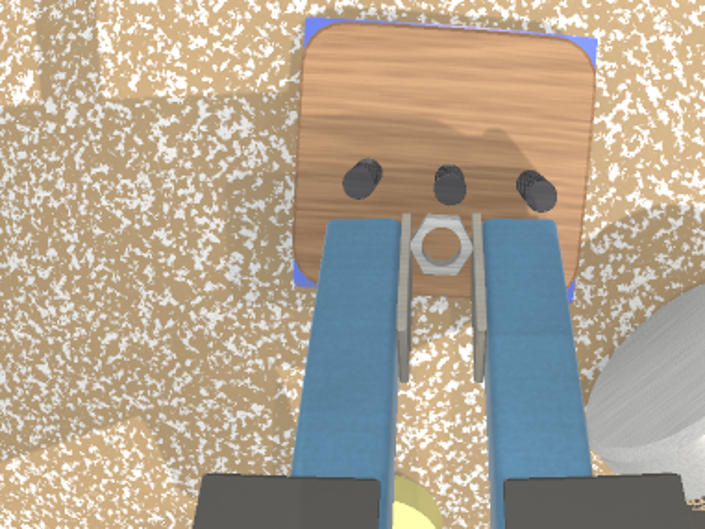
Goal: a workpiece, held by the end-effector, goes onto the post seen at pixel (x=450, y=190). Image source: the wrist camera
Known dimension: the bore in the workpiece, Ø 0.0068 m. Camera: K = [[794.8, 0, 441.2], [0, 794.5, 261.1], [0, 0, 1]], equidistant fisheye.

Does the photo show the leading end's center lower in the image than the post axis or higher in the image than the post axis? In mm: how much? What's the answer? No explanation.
lower, 8.5 mm
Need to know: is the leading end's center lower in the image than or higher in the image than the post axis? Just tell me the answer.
lower
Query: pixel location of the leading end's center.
[441, 241]
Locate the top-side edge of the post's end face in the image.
[450, 174]
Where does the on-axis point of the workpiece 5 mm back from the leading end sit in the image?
[441, 246]
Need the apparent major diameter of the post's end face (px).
32 px
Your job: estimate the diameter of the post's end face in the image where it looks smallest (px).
32 px
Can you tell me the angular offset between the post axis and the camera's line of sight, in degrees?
7°
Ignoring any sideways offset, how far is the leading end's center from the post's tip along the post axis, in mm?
Unclear when looking along the axis: about 2 to 18 mm. A side view would settle it.
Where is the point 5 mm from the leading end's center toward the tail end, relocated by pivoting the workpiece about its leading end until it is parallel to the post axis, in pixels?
[441, 246]
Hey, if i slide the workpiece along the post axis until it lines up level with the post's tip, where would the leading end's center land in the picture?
[441, 236]
